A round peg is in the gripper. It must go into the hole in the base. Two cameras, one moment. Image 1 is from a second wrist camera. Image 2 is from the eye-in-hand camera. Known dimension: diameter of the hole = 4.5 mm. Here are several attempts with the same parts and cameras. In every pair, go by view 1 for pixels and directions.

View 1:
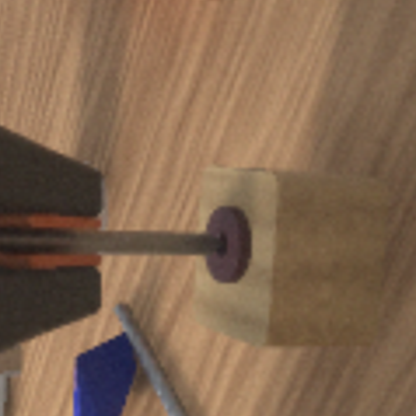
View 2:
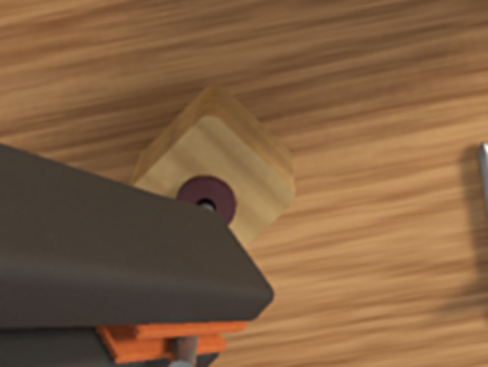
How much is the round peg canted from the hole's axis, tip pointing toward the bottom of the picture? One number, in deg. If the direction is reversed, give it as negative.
0.1
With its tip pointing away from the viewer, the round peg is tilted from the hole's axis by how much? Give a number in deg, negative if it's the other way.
0.0
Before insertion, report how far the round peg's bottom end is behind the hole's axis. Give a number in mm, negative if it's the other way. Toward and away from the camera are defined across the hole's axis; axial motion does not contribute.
-0.1
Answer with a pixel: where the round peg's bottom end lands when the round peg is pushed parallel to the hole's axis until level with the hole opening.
[221, 244]

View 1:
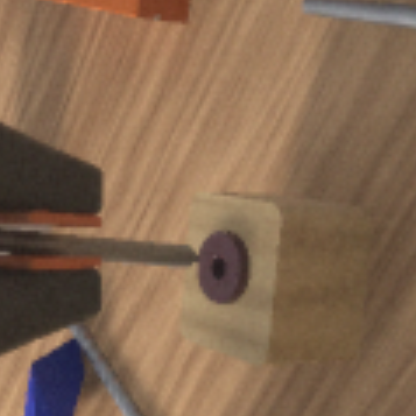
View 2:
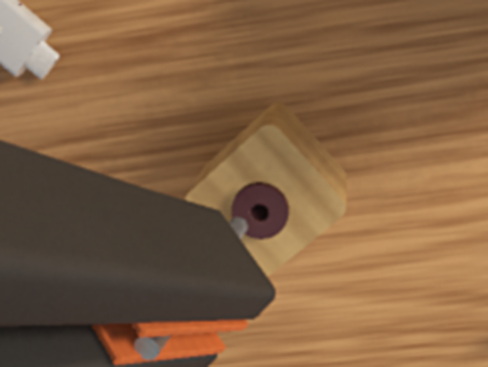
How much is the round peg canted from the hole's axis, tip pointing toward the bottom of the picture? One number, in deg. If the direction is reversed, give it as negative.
3.2
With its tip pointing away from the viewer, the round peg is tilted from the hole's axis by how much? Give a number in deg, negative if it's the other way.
6.1
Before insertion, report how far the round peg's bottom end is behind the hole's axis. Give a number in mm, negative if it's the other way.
-2.8
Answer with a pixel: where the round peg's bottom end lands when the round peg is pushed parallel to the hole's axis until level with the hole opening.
[226, 257]

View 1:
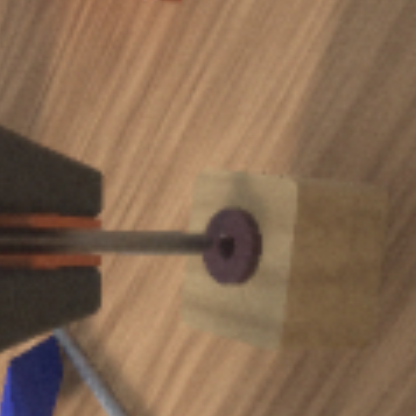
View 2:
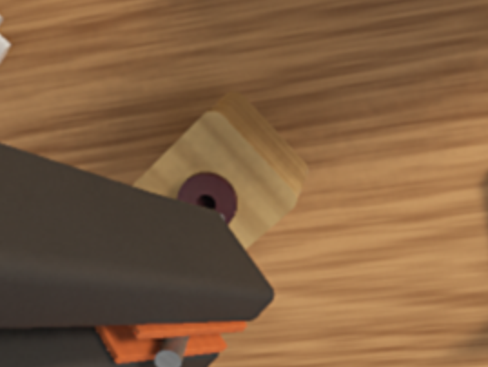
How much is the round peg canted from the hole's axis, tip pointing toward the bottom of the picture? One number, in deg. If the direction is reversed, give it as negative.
-1.6
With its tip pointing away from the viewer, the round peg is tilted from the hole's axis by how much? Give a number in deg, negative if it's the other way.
-5.9
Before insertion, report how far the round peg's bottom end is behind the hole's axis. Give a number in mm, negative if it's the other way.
3.7
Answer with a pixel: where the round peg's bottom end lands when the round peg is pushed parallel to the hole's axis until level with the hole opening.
[213, 243]
